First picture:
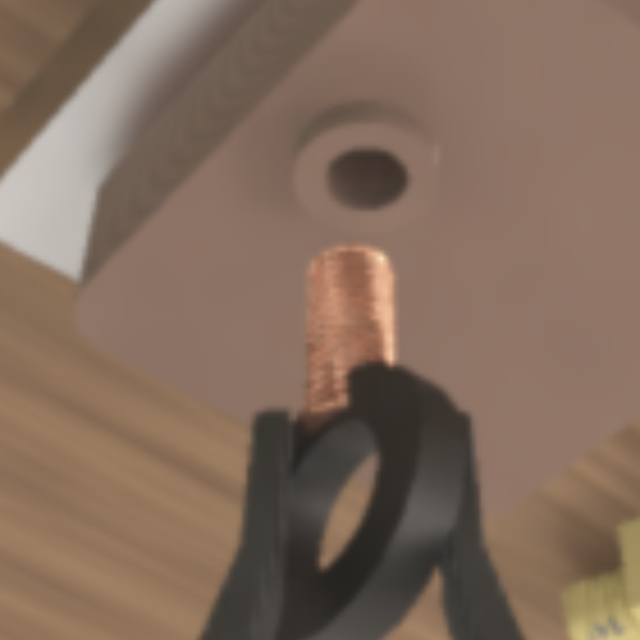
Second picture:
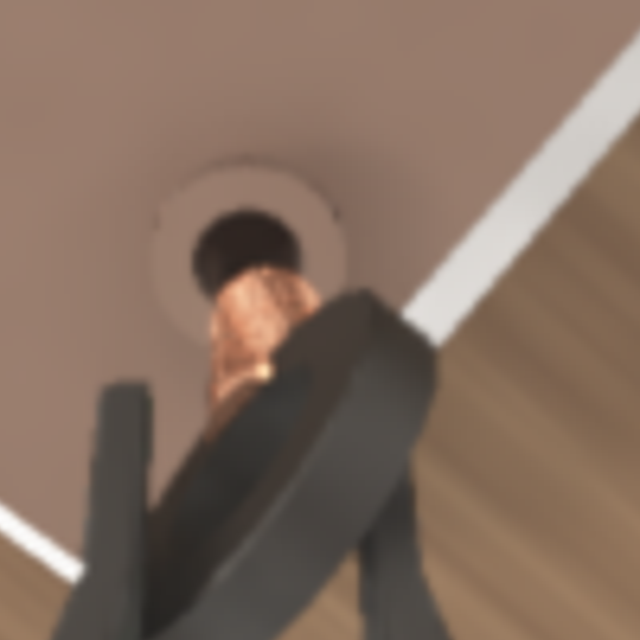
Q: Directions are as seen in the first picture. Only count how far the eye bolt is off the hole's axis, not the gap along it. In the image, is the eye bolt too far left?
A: Yes
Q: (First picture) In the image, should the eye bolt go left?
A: No
